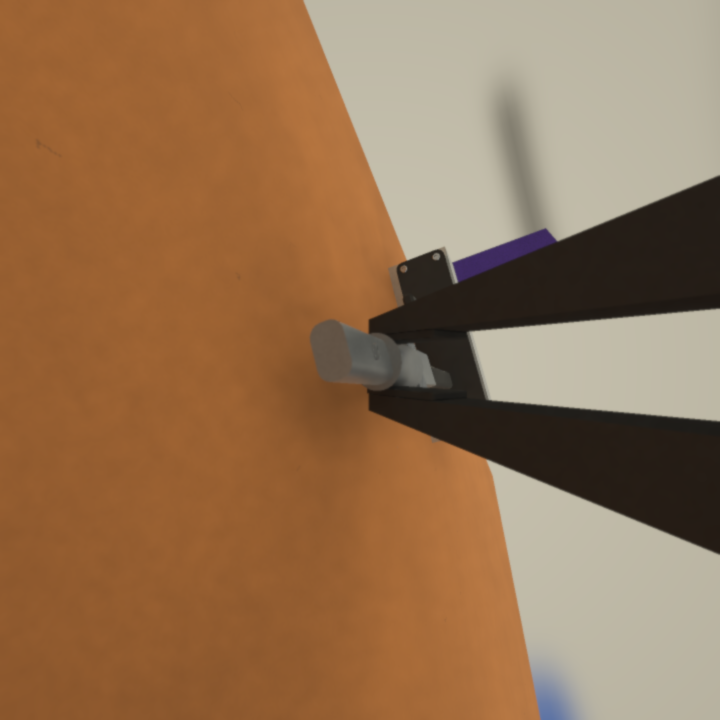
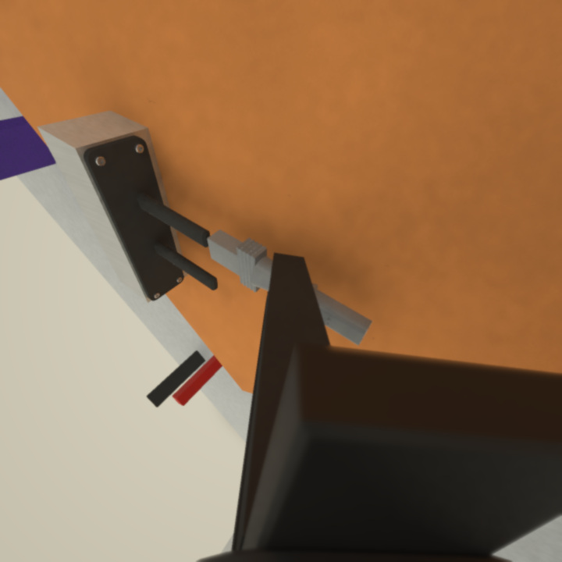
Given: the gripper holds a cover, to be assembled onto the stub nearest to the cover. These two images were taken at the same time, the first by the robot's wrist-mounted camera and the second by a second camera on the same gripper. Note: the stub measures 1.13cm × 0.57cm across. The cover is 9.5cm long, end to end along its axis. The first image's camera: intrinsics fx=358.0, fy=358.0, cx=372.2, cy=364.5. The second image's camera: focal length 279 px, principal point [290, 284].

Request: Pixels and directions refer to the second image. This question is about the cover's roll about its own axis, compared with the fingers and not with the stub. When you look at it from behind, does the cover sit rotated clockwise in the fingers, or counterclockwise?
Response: counterclockwise
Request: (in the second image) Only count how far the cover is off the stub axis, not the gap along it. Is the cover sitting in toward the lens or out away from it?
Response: out
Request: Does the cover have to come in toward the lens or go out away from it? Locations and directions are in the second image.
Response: in
